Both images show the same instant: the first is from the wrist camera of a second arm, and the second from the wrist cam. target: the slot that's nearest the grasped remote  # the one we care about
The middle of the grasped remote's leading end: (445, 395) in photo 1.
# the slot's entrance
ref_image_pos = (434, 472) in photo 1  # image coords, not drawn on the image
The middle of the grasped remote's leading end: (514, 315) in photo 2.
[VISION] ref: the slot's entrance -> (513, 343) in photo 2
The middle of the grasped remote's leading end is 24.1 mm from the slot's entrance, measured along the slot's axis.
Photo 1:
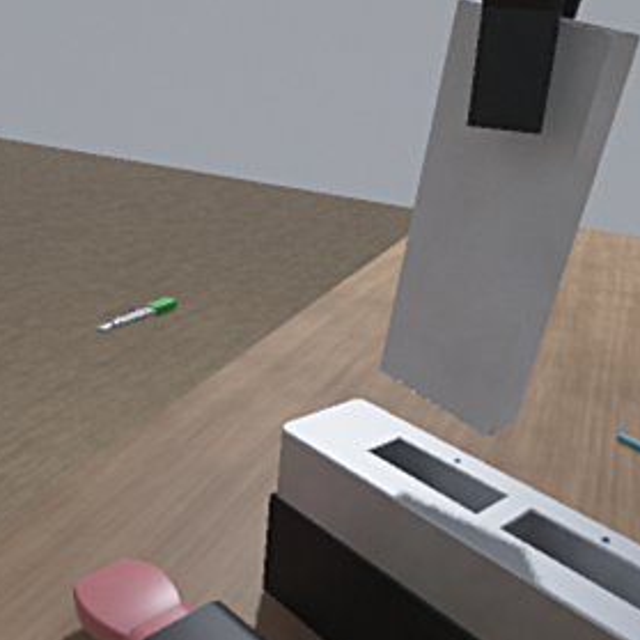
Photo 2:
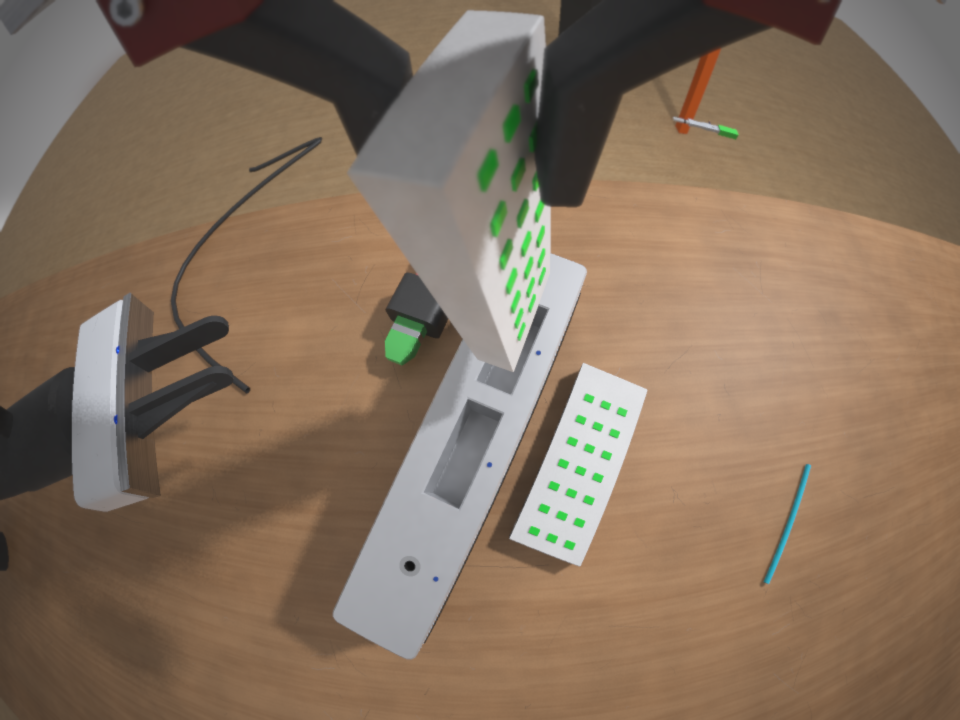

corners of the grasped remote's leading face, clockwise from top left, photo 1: (379, 370), (407, 358), (515, 421), (488, 438)
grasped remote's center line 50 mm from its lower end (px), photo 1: (490, 224)
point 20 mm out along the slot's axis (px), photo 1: (445, 409)
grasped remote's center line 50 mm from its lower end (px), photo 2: (498, 242)
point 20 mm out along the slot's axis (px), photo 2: (514, 322)
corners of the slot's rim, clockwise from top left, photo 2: (515, 296), (547, 308), (511, 394), (476, 379)
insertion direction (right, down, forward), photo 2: [0.05, 0.33, 0.94]
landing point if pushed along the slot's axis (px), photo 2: (513, 341)
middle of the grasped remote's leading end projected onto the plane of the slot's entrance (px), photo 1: (432, 471)
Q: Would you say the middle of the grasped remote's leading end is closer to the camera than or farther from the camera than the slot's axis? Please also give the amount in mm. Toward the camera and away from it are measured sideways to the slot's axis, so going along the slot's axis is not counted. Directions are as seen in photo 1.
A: farther, 0.1 mm
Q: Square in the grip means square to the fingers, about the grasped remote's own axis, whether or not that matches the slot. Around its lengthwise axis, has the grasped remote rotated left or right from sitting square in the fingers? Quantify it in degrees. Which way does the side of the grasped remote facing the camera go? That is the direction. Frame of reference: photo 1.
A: left, 22°
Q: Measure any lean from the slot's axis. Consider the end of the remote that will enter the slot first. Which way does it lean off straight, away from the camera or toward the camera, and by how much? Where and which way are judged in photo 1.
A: Away from the camera, 7°
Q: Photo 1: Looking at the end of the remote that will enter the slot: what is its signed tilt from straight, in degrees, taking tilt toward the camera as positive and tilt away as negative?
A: -7°
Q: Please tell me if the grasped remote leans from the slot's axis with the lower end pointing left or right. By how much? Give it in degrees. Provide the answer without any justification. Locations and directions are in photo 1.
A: left, 5°
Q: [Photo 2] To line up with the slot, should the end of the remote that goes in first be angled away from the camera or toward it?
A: toward
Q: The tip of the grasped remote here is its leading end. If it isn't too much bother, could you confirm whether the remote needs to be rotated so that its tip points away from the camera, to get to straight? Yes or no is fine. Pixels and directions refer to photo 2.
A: No
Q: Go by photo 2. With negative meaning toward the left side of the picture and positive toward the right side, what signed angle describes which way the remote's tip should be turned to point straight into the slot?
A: -5°
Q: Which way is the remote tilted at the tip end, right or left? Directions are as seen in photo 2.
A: Right
